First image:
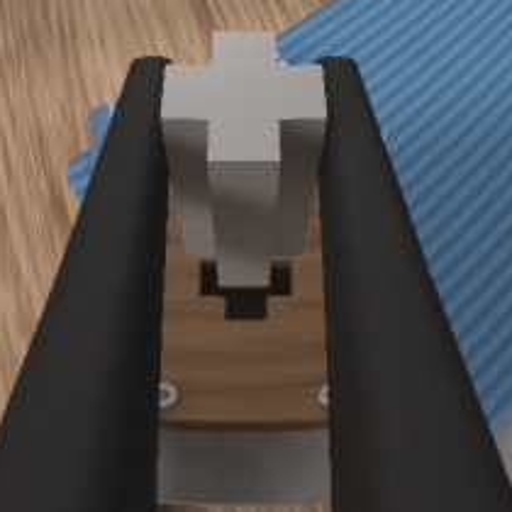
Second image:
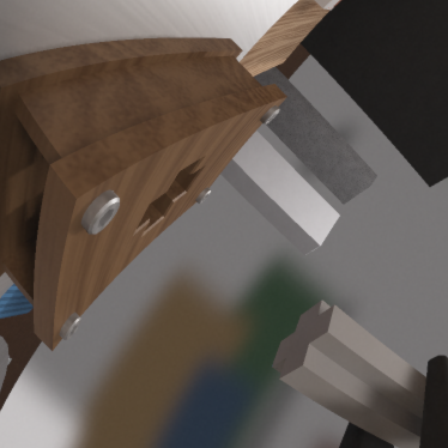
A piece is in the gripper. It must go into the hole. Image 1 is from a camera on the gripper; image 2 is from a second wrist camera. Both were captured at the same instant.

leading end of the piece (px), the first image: [243, 235]
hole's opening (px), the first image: [246, 278]
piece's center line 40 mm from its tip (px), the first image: [243, 125]
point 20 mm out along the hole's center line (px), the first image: [246, 249]
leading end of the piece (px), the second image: [301, 337]
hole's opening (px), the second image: [170, 197]
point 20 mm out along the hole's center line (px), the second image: [232, 257]
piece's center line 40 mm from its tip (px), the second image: [410, 411]
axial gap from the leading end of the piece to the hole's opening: 43.4 mm
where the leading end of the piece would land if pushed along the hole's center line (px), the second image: [155, 207]
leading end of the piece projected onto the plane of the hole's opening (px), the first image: [243, 302]

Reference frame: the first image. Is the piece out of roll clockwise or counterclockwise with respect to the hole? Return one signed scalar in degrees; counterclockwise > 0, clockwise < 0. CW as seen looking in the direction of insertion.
0

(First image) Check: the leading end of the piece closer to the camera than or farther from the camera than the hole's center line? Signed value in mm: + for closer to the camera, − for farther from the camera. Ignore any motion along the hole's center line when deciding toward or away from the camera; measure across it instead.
6.4

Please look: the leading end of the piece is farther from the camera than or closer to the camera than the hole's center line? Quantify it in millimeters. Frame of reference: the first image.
closer, 6.4 mm

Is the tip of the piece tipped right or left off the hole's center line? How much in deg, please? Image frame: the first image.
0 degrees

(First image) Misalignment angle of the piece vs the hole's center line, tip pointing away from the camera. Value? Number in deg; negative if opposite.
0
